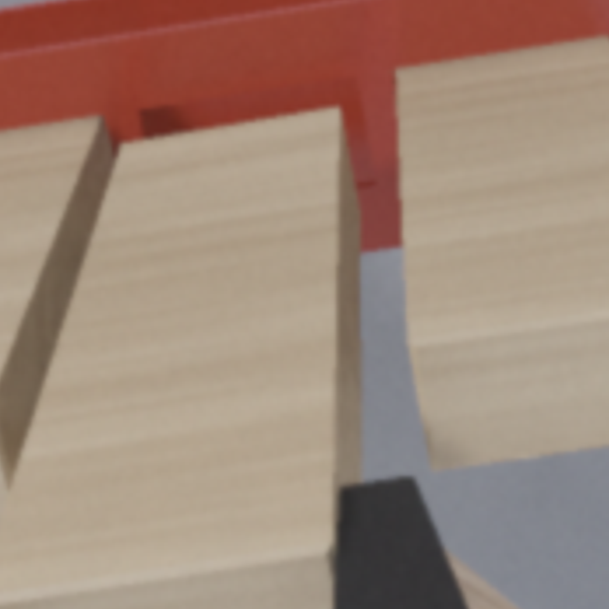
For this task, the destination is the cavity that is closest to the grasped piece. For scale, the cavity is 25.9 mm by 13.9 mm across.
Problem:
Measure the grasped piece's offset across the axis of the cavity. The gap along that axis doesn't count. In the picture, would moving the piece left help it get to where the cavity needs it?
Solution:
No

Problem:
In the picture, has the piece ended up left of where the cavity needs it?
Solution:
Yes

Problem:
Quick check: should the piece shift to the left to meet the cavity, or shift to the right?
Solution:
It should shift to the right.

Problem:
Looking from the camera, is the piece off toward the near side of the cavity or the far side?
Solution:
Far side

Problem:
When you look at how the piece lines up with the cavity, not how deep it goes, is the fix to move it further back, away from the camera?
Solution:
No
